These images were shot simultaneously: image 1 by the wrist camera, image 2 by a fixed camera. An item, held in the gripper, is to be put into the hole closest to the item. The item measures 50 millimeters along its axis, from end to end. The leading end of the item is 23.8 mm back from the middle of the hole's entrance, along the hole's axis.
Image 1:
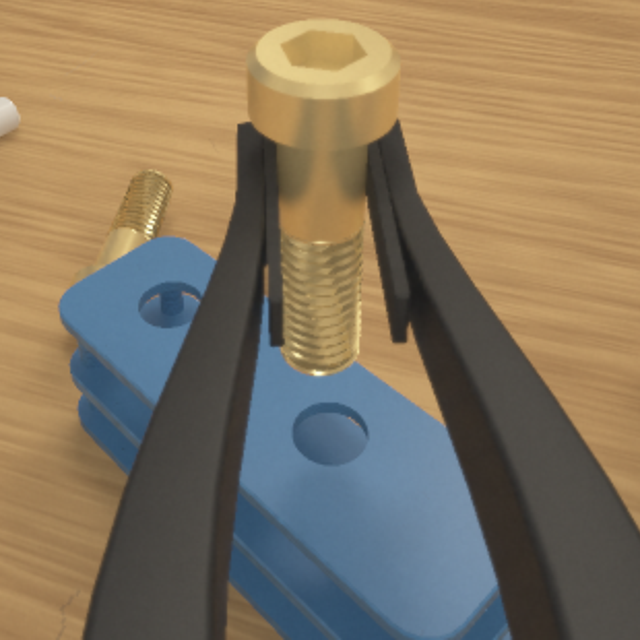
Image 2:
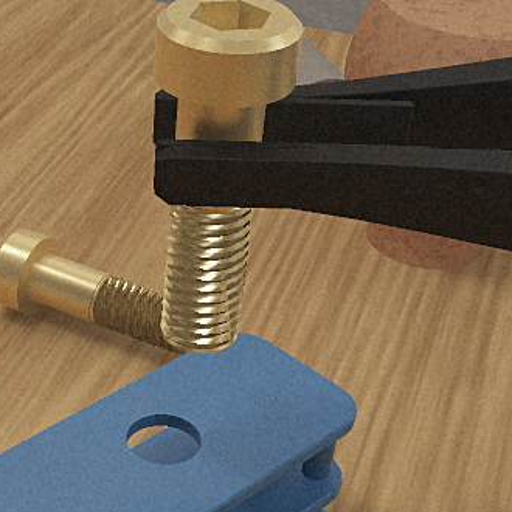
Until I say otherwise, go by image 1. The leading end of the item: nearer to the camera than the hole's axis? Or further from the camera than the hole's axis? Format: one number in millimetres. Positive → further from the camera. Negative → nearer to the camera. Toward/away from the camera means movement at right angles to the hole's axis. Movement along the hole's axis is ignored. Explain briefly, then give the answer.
Image 1: leading end at (318, 347), hole at (330, 432)
Image 2: leading end at (199, 332), hole at (163, 438)
Let g be the gap along the axis, d the offset away from image 1's camera, and s the offset to the right in image 1
s ≈ -1.9 mm
In image 1 it looks 11.7 mm out along the axis: 0.63 g + 0.78 d + 0.01 s = 11.7
In image 2 it looks 4.0 mm across the axis (right is positive): -1.0 d + 0.01 s = 4.0
Solving: g = 23.6 mm, d = -4.0 mm
Final answer: -4.0
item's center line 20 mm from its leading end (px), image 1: (320, 242)
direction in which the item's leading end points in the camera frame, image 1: [0.03, 0.86, 0.51]
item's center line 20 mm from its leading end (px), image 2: (210, 219)
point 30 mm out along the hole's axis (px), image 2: (176, 290)
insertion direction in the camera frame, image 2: [-0.01, 0.78, 0.62]
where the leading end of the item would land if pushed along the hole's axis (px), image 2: (187, 448)
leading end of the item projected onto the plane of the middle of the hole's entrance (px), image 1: (318, 453)
